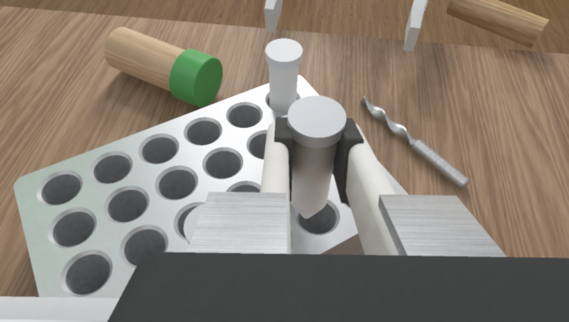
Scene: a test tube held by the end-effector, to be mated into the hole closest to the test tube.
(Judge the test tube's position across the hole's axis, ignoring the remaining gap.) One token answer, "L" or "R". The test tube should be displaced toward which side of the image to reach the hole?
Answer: R

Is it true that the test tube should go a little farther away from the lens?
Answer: Yes

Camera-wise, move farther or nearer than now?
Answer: Farther
